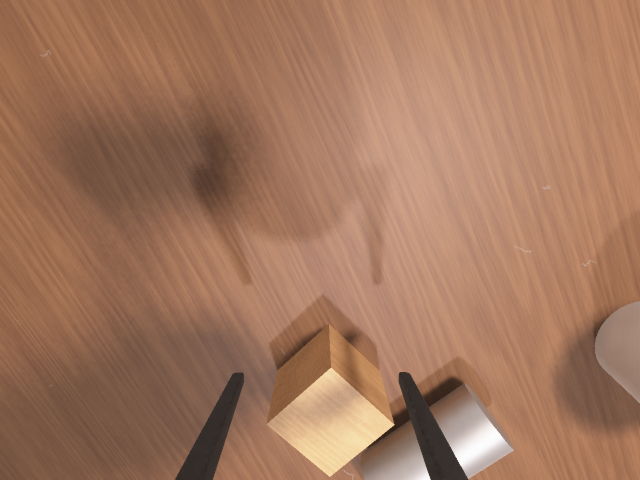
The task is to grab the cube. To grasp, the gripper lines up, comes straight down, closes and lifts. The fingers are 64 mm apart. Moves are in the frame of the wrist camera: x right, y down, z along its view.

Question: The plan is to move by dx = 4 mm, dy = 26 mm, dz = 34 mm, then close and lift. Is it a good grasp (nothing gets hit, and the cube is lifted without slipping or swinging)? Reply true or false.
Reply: true

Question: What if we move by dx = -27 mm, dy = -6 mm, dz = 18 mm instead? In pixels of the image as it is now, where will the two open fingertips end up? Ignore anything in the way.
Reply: [193, 349] and [331, 349]

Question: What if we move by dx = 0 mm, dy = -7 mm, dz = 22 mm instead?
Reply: [253, 344] and [388, 344]

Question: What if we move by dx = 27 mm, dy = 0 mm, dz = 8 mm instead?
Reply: [309, 369] and [456, 369]

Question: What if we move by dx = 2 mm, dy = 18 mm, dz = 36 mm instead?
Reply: [263, 385] and [386, 385]

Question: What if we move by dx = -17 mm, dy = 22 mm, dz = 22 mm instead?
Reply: [218, 405] and [352, 405]

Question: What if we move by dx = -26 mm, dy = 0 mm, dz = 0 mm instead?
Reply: [180, 377] and [335, 377]

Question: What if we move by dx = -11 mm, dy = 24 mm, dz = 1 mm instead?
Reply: [218, 434] and [371, 434]
